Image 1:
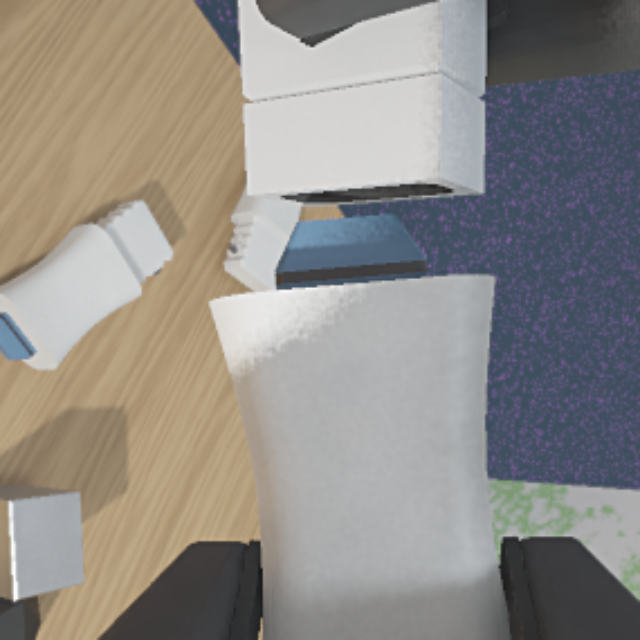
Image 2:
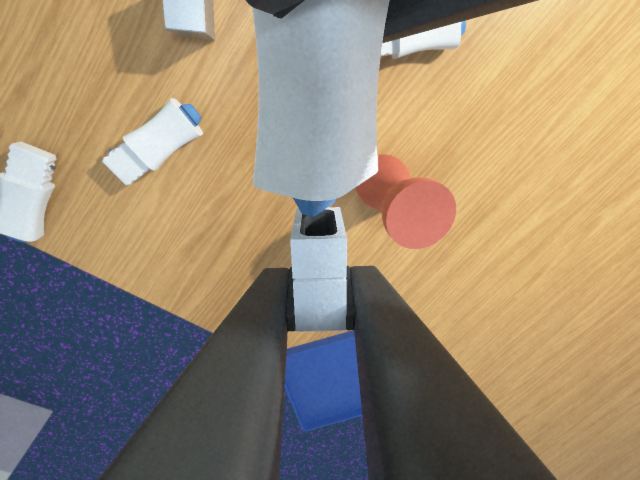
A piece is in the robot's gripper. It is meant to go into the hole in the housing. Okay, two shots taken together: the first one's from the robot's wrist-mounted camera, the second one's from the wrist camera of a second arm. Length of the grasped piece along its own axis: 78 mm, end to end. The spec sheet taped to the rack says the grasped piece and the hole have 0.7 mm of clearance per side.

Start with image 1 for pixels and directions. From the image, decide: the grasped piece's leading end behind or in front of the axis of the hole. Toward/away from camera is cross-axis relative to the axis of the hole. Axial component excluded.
Behind

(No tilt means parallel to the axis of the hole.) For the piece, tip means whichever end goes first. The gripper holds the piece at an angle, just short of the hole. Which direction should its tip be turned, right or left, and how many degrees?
Right, 5 degrees

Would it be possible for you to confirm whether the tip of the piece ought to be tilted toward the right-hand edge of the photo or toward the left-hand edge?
It ought to be tilted toward the right-hand edge.

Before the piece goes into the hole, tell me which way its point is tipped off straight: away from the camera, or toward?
Away

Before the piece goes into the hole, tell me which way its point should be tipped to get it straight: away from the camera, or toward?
Toward

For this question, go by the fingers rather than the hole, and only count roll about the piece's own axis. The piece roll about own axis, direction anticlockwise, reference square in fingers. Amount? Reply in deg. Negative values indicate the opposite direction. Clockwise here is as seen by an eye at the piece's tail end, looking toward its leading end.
-2

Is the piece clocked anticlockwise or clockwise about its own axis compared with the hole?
Clockwise
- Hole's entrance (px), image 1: (365,194)
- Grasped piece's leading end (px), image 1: (346,221)
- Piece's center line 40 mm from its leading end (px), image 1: (380,572)
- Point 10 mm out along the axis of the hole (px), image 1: (367,288)
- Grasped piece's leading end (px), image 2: (318,207)
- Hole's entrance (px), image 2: (318,221)
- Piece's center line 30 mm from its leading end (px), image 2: (322,68)
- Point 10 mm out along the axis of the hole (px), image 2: (317,179)
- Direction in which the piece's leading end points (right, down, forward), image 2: [-0.03, 0.88, 0.48]
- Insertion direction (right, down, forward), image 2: [0.02, 0.93, 0.37]
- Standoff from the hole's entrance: 2.7 mm
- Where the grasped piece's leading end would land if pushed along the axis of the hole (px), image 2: (318,217)
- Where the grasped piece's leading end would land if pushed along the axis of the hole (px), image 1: (345,195)
